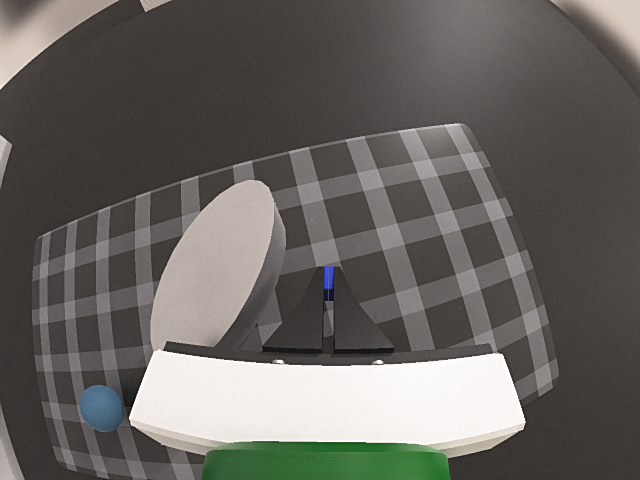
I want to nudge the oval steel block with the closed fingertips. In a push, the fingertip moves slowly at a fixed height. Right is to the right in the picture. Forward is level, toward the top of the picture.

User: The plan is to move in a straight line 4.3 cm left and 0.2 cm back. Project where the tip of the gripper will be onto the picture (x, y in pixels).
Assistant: (245, 275)

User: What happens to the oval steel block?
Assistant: It slides along with almost no turn.
